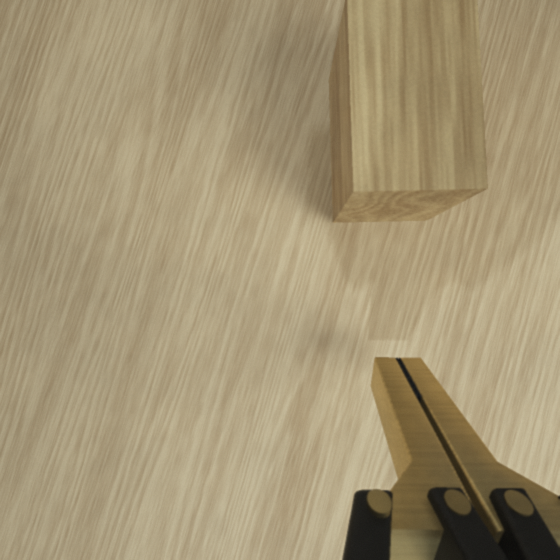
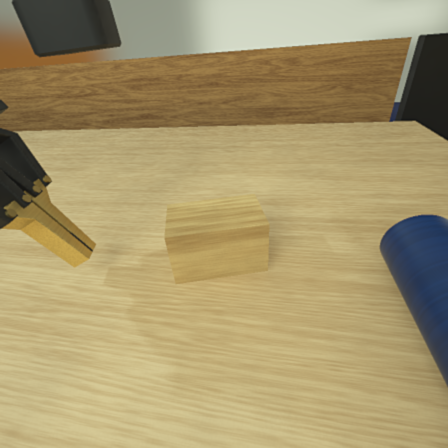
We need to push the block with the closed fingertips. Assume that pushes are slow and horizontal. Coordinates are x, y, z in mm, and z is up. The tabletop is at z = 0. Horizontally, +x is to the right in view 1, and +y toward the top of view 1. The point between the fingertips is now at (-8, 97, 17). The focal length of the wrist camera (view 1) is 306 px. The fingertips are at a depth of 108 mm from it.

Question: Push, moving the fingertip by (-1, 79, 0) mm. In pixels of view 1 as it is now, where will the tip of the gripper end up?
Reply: (389, 154)

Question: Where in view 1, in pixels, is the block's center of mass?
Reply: (393, 123)

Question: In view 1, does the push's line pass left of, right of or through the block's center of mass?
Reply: Through it

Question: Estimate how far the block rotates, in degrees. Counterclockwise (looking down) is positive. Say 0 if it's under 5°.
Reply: 0

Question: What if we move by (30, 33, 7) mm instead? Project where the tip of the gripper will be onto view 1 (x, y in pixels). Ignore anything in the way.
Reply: (492, 279)
